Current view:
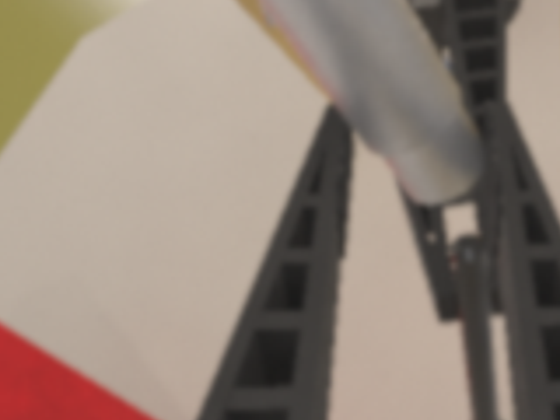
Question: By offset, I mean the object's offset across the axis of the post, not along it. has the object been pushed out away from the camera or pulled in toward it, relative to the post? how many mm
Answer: pushed out away from the camera, 5.6 mm

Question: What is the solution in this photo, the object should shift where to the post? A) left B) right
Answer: B

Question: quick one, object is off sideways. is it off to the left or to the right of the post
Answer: to the left

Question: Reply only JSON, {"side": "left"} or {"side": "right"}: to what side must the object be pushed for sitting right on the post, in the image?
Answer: {"side": "right"}

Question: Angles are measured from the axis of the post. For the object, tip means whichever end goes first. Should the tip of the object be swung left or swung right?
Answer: It should be swung left.

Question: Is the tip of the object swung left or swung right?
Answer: It's swung right.
